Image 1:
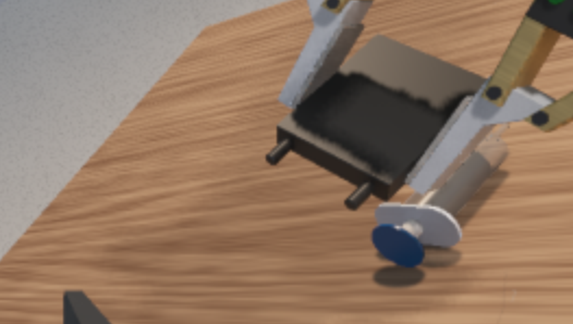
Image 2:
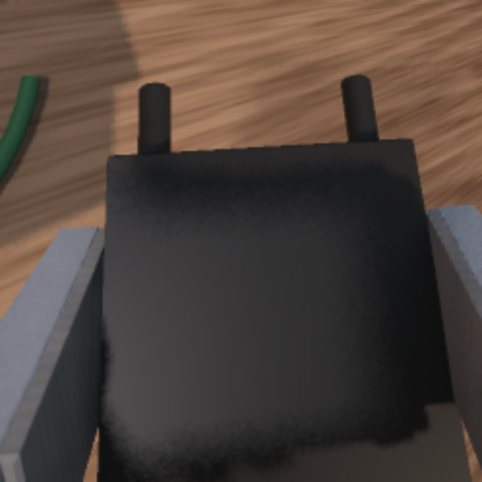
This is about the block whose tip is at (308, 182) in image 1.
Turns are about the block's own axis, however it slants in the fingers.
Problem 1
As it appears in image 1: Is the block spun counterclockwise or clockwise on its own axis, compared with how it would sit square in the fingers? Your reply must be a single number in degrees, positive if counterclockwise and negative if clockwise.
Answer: 8
